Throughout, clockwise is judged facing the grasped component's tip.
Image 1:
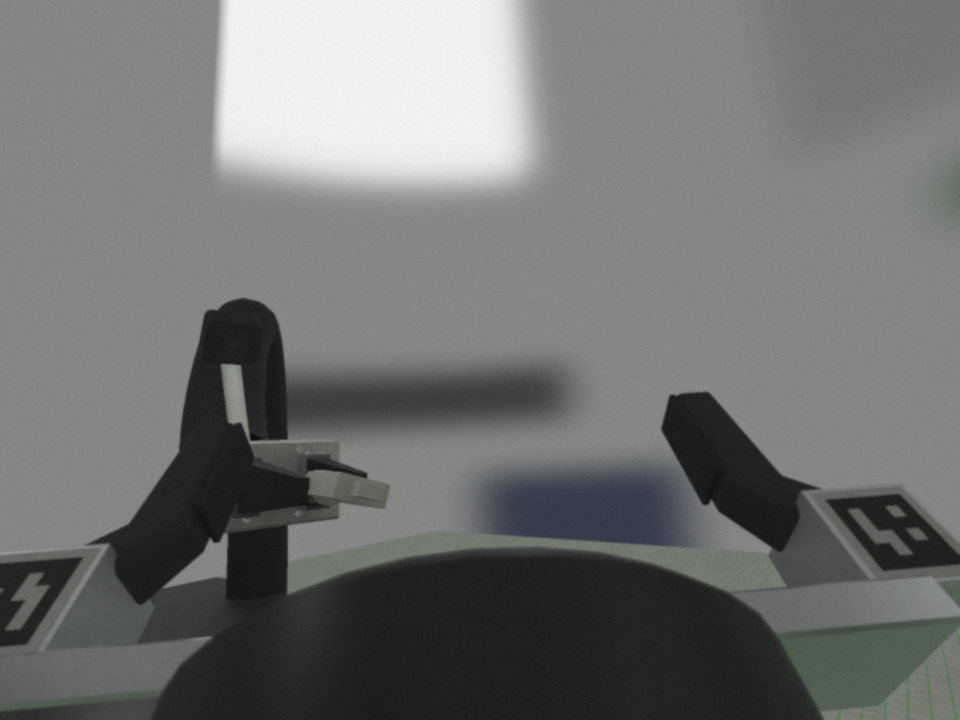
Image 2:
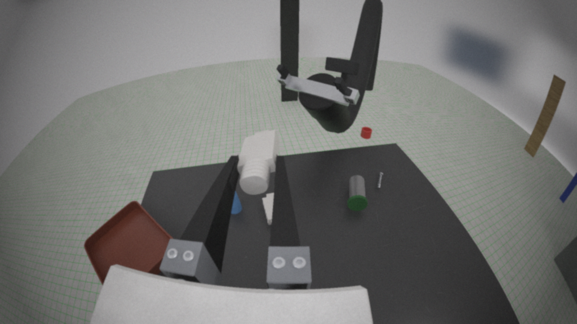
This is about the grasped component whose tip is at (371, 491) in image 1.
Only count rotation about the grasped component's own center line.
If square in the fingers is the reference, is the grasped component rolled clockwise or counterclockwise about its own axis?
Clockwise
